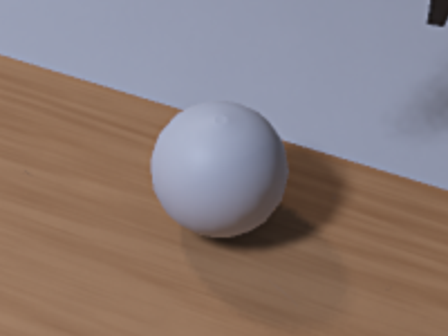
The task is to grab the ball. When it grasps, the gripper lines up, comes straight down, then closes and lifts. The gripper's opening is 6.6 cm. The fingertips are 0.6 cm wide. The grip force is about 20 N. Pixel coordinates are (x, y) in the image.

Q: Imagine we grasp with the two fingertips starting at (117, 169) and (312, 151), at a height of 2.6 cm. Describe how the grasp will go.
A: It's held firmly, and lifts cleanly.
